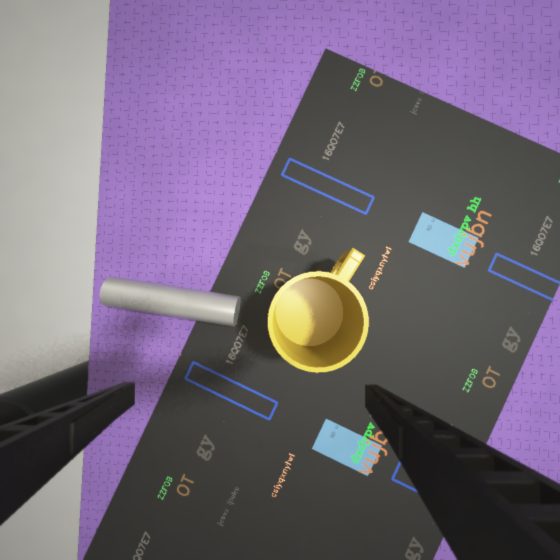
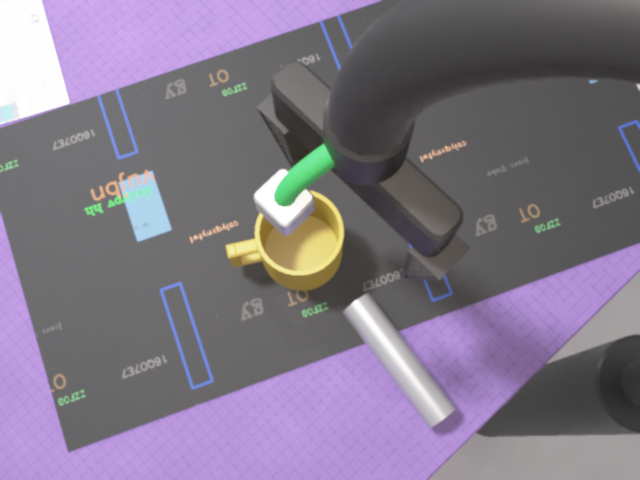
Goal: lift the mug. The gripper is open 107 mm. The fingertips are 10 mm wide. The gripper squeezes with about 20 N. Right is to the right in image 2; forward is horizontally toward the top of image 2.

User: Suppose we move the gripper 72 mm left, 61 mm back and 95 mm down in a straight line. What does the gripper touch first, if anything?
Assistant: Nothing
